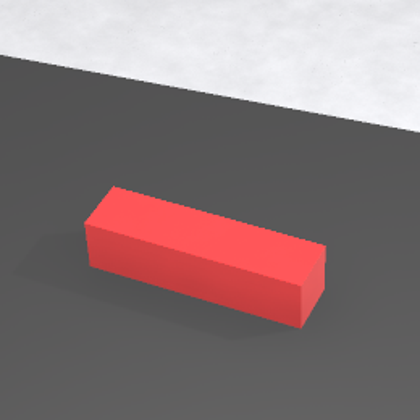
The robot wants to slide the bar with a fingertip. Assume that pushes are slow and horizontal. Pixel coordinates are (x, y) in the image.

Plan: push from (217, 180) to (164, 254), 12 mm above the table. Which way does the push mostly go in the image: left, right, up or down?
down

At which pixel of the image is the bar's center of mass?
(205, 256)

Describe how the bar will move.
It slides, and turns counterclockwise by about 30° (seen from above).
